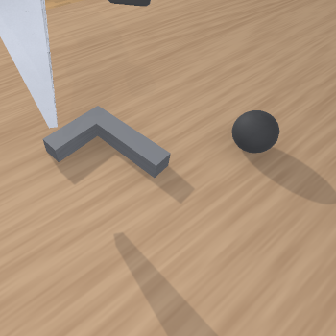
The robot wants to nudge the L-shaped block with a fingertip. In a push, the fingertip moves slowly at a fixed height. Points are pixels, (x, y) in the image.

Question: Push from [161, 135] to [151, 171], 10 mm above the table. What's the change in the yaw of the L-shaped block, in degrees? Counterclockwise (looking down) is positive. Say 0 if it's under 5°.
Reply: -20
